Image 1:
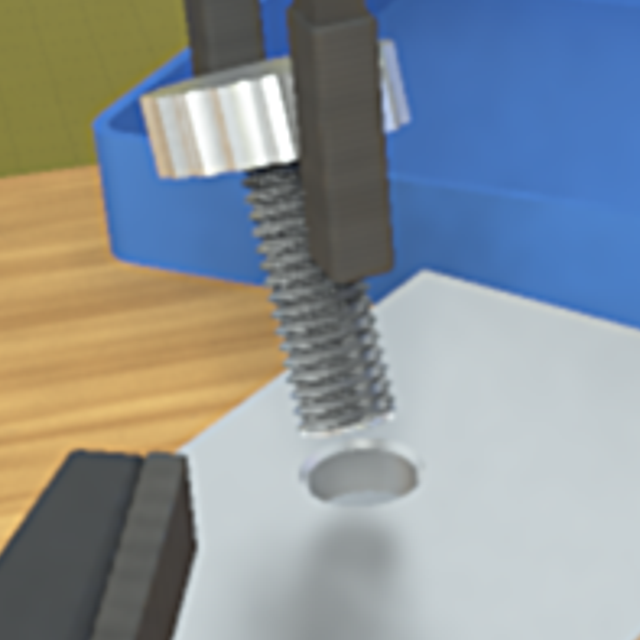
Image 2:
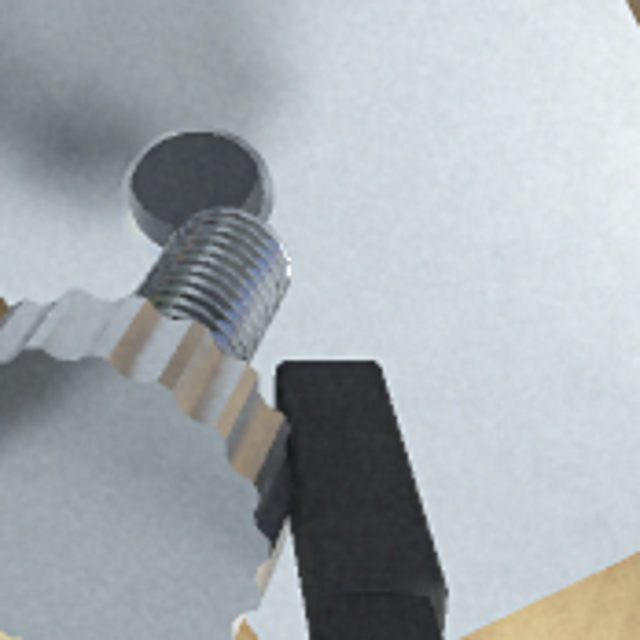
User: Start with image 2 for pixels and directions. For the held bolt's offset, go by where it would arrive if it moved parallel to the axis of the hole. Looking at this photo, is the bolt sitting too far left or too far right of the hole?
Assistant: It's sitting too far right.

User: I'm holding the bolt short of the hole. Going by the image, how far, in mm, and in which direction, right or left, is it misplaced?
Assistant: 2 mm, right

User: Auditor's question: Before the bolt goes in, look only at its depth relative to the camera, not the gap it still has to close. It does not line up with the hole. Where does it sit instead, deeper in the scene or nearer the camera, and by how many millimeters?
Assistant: Deeper in the scene, 3 mm

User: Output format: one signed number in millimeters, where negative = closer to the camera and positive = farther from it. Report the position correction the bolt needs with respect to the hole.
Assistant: -3

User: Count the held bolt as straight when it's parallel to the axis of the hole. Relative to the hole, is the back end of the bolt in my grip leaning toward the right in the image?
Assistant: No

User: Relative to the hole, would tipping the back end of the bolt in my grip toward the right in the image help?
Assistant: Yes

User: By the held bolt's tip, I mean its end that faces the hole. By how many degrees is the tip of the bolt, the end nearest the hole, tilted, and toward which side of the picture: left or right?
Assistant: 20° to the right
